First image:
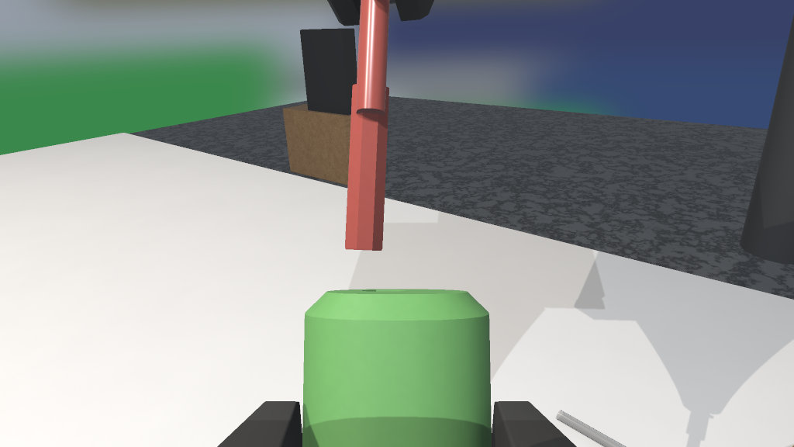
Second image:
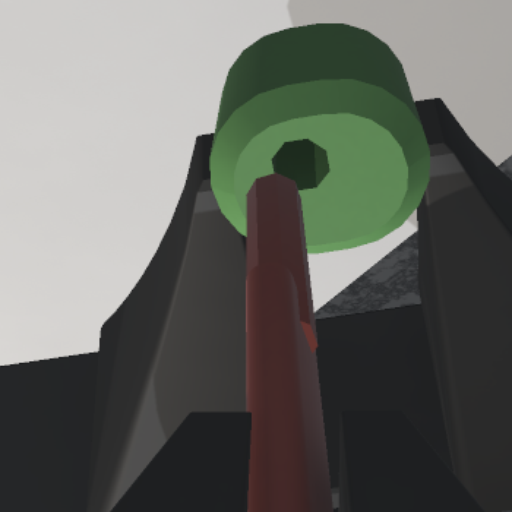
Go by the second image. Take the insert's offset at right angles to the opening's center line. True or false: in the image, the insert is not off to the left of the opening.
False
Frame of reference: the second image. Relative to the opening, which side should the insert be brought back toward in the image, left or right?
Right
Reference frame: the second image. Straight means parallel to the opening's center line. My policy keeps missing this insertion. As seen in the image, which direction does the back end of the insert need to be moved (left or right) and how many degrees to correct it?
Left, 2.8 degrees
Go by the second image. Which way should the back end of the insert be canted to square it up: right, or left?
It should be canted left.
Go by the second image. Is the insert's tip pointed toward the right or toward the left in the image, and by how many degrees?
Toward the left, 2.8°
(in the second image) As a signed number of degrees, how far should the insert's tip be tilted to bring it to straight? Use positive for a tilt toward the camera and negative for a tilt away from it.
-2.1°
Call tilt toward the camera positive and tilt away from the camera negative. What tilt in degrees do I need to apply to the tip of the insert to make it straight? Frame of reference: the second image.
-2.1°
